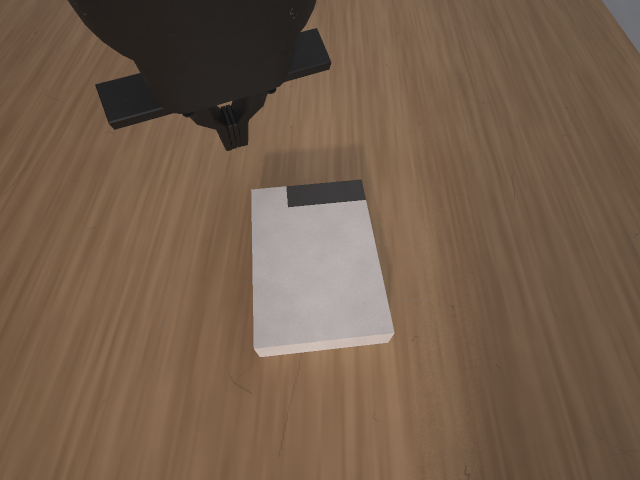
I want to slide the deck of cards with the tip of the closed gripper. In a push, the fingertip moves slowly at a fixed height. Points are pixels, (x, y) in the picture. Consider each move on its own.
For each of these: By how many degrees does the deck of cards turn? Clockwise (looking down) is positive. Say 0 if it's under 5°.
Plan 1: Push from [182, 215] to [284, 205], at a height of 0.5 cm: 23
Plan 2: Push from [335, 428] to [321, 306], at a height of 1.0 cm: 0
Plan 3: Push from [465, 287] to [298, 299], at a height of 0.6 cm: 39
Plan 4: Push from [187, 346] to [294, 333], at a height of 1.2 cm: -21
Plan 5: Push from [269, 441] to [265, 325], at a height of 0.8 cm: 10
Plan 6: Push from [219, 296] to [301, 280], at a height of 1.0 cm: -23
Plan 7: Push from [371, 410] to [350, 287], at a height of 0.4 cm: -19
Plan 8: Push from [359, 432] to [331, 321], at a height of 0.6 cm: 0
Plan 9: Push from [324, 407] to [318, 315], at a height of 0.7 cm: 0
